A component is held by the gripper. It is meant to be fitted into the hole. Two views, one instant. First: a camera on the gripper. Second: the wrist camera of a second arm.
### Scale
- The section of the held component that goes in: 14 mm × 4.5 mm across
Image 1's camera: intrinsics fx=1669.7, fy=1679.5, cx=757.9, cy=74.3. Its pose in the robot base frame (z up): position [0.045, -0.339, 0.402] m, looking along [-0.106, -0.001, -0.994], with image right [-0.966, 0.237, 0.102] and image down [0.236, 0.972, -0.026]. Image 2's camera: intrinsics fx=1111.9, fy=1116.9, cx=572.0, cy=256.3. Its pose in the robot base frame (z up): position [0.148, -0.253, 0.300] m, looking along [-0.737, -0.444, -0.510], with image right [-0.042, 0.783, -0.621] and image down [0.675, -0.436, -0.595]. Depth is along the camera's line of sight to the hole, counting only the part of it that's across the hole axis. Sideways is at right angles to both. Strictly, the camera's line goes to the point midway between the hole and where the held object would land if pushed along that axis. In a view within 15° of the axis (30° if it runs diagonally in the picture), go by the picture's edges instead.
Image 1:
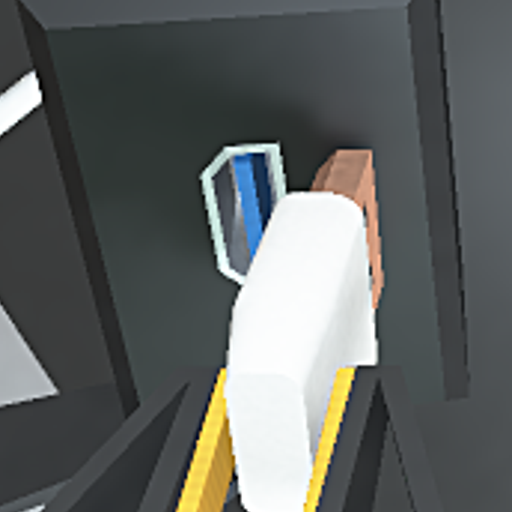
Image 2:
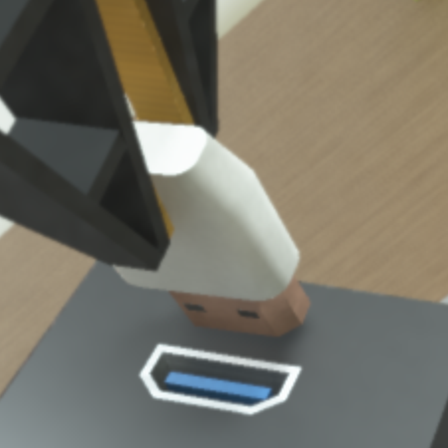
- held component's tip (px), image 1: [351, 216]
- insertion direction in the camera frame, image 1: [-0.18, -0.59, 0.79]
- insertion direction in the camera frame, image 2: [0.01, 0.70, 0.71]
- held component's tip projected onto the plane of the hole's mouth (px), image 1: [351, 209]
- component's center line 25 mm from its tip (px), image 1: [280, 423]
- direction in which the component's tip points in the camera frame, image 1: [0.00, -0.52, 0.85]
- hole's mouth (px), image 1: [250, 220]

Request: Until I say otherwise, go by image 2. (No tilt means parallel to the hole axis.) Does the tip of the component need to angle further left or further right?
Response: Further left

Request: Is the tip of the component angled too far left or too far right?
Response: Too far right
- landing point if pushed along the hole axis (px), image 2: [246, 320]

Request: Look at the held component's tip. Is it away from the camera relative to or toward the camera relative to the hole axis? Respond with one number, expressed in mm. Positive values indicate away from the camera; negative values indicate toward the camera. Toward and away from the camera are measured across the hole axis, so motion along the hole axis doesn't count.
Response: +6.7

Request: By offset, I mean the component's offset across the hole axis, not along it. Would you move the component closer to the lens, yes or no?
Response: Yes
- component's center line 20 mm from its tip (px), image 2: [165, 199]
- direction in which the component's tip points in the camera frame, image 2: [0.13, 0.58, 0.81]
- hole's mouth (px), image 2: [215, 380]
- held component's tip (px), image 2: [244, 314]
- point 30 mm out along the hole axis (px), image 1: [223, 500]
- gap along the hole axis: 0.9 mm

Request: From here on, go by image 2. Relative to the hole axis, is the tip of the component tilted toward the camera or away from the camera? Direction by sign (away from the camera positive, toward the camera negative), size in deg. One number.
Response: +5.2

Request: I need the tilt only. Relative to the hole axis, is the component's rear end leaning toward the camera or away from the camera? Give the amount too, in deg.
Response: toward, 5.2 degrees

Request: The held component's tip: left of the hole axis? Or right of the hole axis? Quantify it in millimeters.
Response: right, 4.9 mm
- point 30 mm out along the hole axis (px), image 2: [129, 155]
